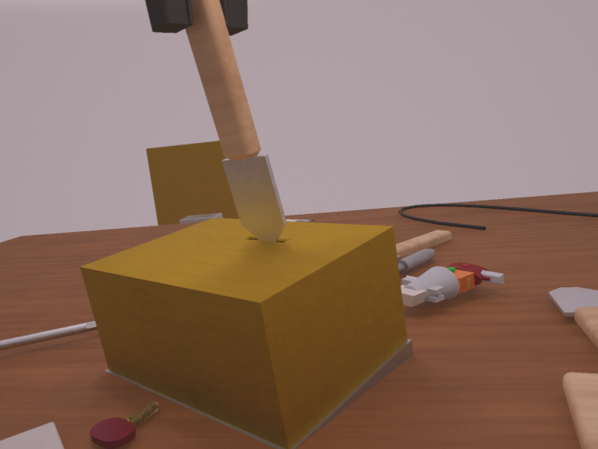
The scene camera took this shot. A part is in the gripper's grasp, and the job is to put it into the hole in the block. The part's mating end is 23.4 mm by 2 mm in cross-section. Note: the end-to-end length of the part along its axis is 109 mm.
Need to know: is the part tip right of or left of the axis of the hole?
Right
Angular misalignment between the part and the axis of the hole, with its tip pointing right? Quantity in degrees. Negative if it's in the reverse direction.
6
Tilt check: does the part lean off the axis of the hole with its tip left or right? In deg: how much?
Right, 6 degrees
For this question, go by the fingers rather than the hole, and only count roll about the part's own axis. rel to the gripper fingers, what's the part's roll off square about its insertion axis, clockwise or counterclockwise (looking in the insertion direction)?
counterclockwise
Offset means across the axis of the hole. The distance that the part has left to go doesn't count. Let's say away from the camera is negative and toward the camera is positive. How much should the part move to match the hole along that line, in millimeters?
-5.4 mm
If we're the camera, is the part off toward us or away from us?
toward us
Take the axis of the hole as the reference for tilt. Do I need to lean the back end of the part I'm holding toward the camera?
No.
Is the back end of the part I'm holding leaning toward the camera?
Yes.
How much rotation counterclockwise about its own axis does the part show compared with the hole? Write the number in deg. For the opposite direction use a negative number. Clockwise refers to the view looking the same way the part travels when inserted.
5
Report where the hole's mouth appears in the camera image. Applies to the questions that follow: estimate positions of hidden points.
(265, 239)
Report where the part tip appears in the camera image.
(268, 241)
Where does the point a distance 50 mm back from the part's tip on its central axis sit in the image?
(234, 126)
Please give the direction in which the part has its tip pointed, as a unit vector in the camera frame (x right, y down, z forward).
[0.25, 0.91, 0.33]
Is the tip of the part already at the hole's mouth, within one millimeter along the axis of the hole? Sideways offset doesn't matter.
Yes
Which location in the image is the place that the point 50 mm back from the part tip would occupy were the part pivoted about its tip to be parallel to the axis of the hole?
(246, 123)
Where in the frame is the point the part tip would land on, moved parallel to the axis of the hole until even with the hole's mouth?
(268, 241)
